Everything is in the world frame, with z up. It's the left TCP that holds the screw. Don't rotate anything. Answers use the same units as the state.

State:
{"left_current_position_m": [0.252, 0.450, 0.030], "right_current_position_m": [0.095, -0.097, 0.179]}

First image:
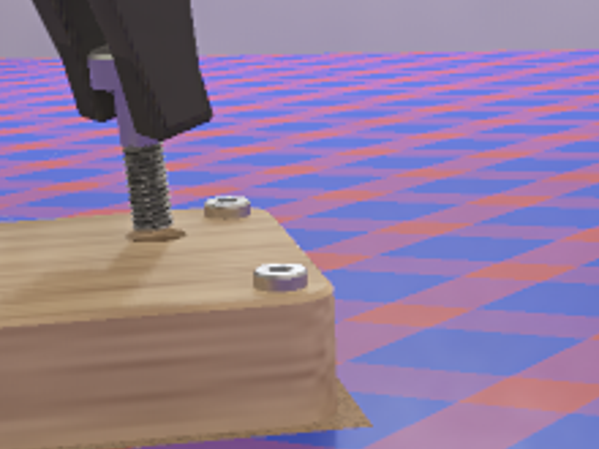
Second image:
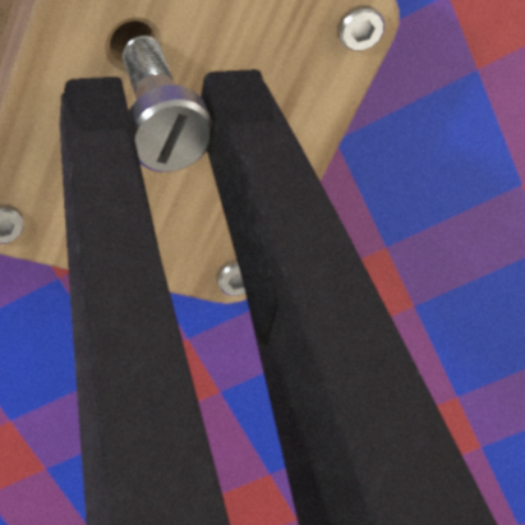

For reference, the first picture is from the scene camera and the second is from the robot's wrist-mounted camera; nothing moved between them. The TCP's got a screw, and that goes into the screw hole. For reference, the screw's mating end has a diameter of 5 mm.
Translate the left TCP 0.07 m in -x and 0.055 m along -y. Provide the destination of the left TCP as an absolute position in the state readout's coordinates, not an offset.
[0.182, 0.395, 0.030]
